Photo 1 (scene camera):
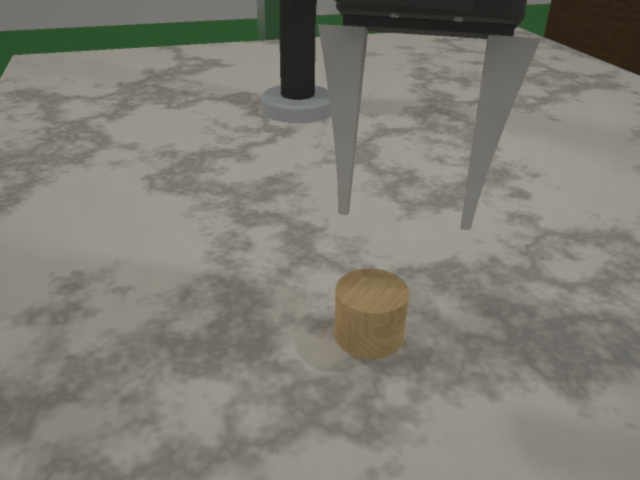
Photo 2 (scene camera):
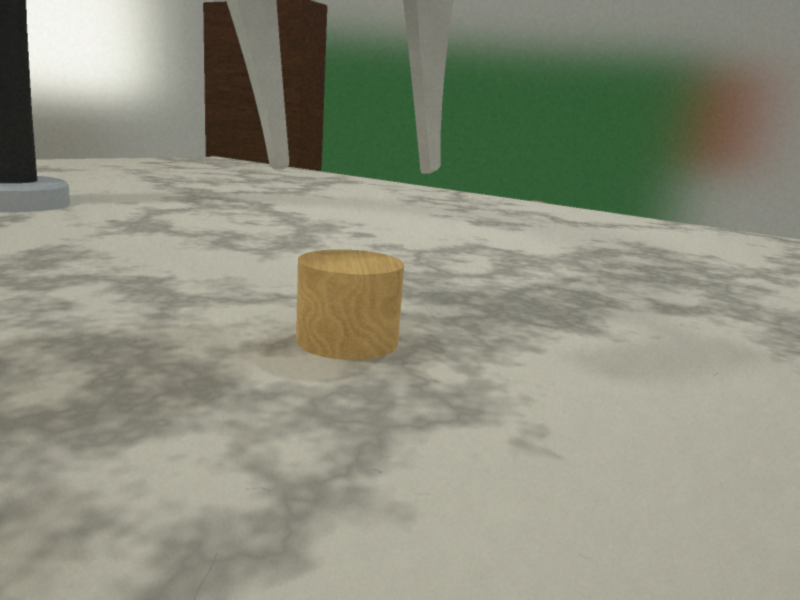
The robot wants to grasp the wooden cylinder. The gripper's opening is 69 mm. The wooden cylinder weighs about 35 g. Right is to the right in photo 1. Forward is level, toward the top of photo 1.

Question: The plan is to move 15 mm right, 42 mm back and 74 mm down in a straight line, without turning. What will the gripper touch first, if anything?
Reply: The wooden cylinder
